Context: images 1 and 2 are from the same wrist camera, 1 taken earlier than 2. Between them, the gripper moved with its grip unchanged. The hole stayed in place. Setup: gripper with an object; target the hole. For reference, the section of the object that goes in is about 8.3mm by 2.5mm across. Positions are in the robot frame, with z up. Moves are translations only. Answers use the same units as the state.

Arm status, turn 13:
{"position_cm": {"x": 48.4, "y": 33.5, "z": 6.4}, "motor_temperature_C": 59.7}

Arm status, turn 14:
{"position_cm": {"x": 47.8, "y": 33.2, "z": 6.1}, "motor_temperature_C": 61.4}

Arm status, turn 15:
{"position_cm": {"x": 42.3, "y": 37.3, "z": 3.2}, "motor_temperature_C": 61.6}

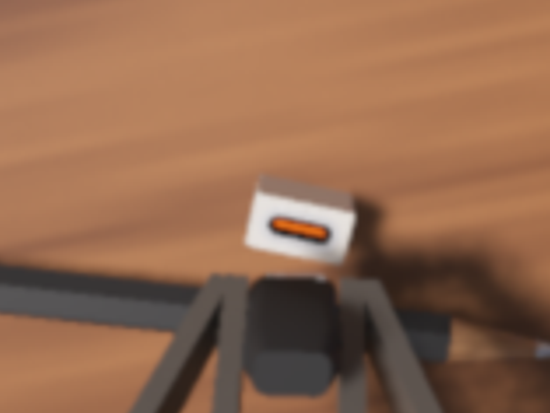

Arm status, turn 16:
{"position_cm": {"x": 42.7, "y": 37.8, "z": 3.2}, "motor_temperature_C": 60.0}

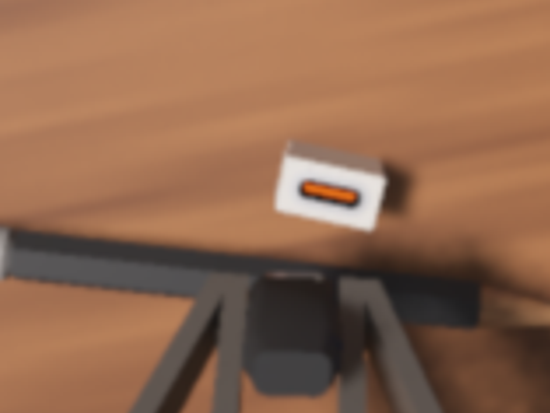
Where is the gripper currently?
{"x": 42.7, "y": 37.8, "z": 3.2}
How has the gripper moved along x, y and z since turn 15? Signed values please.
{"x": 0.4, "y": 0.5, "z": 0.0}
